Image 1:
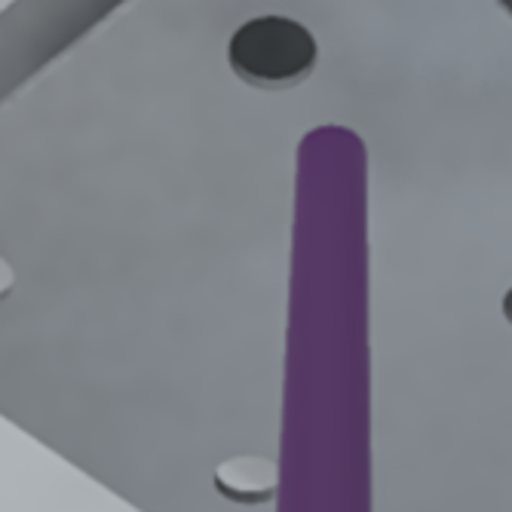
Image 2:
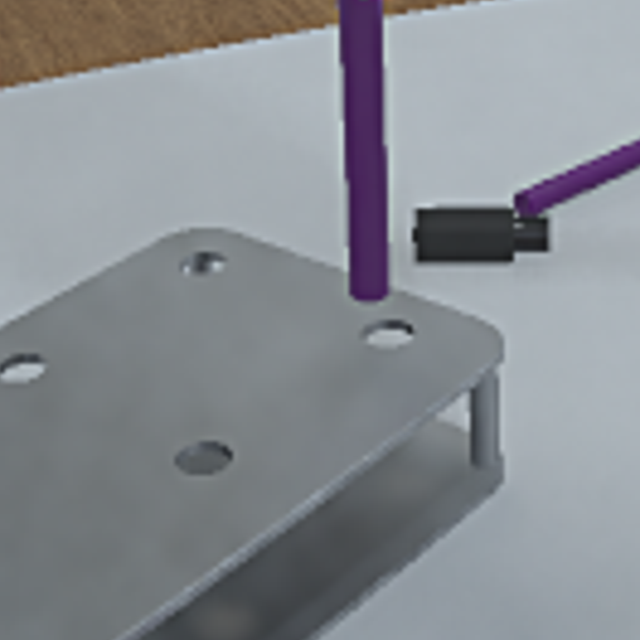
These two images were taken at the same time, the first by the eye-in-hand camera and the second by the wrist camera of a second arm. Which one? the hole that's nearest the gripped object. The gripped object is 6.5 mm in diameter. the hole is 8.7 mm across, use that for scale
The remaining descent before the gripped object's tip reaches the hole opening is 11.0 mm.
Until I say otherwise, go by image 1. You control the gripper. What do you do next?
Shift the gripped object 5.7 mm left and 3.3 mm to the near side. Then slide it straight in.

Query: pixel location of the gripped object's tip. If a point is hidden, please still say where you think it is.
(331, 151)

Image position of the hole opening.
(272, 53)

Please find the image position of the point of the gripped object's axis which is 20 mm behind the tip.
(328, 297)

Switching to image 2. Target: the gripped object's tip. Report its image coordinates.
(369, 294)

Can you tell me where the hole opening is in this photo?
(388, 333)

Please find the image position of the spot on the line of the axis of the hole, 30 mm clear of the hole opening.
(378, 169)

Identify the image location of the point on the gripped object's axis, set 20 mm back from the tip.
(366, 180)

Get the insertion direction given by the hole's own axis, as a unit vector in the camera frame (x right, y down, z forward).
[0.10, 0.86, 0.49]

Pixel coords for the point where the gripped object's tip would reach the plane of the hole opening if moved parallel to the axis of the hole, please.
(373, 353)

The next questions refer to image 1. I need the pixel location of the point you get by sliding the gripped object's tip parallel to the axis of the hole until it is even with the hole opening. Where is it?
(330, 83)
